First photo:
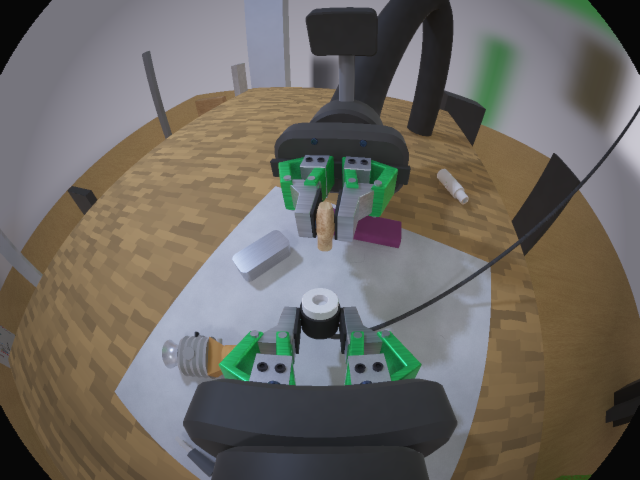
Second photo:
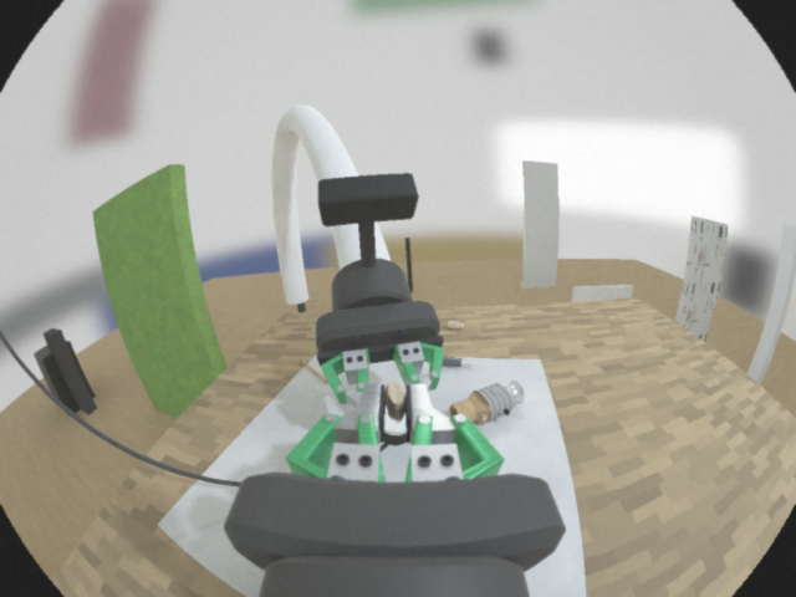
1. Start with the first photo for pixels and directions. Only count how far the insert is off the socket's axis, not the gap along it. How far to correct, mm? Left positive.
2.3 mm
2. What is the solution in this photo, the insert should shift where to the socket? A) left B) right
A
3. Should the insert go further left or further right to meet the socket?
left
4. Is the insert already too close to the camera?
No
